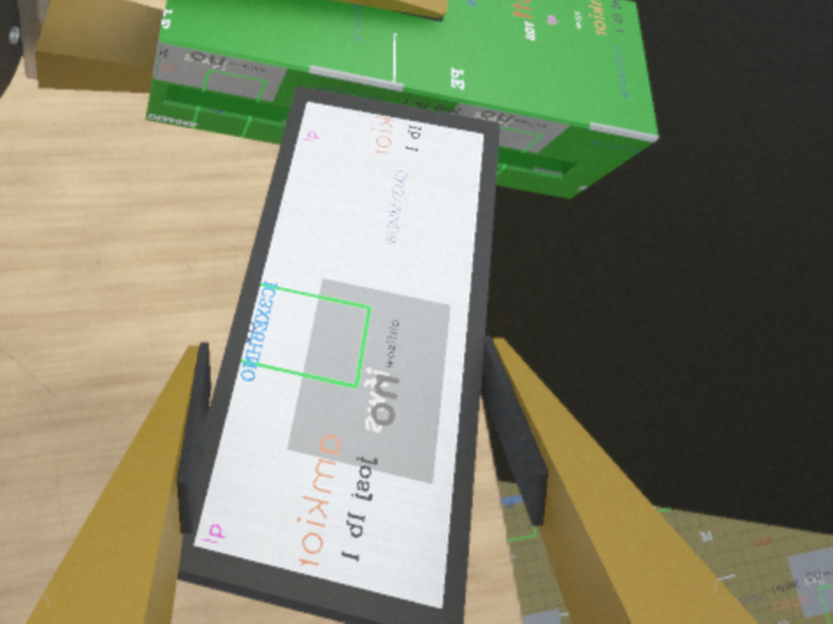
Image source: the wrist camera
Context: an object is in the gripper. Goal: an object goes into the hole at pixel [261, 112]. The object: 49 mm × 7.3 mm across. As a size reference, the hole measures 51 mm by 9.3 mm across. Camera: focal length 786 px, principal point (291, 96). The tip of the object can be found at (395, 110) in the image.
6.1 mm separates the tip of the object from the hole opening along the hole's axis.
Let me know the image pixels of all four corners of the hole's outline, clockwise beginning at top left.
(168, 86), (357, 122), (347, 137), (164, 102)

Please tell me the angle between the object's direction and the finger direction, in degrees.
38.3

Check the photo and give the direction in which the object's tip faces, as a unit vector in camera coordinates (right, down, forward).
[0.21, -0.78, 0.58]

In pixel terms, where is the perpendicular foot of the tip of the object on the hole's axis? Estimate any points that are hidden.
(258, 132)

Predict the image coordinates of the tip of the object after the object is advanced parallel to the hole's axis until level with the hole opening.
(395, 88)

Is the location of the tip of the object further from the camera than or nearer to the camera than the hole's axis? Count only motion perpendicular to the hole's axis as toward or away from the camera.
nearer

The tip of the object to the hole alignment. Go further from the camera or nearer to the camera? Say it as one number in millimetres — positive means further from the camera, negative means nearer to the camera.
17

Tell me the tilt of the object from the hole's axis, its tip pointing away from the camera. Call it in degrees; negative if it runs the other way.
6.3

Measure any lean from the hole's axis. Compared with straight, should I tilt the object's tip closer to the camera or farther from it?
Closer to the camera.

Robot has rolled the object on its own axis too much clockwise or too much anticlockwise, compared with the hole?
anticlockwise

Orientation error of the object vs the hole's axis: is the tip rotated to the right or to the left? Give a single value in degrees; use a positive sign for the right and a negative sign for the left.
7.5

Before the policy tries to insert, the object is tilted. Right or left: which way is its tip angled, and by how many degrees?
Right, 7.5 degrees

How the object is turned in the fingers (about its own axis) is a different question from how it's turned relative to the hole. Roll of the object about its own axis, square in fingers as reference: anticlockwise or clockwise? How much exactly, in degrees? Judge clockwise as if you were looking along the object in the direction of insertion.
1.3° clockwise

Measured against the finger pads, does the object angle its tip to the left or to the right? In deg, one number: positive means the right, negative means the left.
13.4

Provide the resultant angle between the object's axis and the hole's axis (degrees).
9.8
